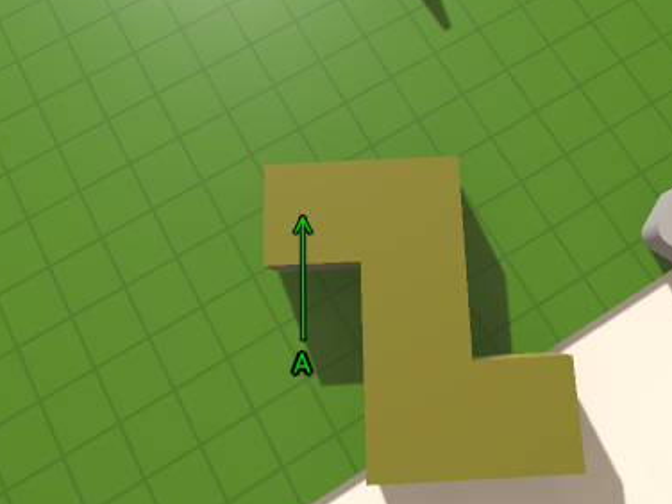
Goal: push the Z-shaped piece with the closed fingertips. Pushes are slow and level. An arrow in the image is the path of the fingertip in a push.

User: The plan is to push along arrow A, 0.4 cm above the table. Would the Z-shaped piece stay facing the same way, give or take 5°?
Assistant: No.
